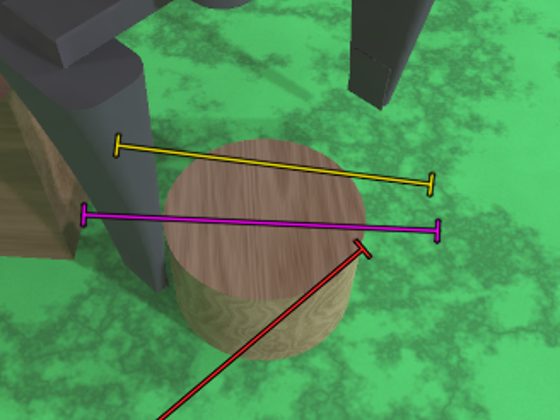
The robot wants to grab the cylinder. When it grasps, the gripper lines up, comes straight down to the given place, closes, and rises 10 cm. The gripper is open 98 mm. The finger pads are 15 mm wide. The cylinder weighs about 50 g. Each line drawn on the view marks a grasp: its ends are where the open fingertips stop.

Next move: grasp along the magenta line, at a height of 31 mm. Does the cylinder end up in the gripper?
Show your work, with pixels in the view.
Open fingertips: (83, 214) and (437, 230)
Way in: clear.
The fingers overlap it by 4 mm from their tips.
Width at the pads: 54 mm
Once gripped, the pads press on it head-on.
Weight: about 50 g
Center of mass: (263, 250), 1 mm horizontally from the middle of where it's gripped
The pads can hold that.
Answer: Yes.
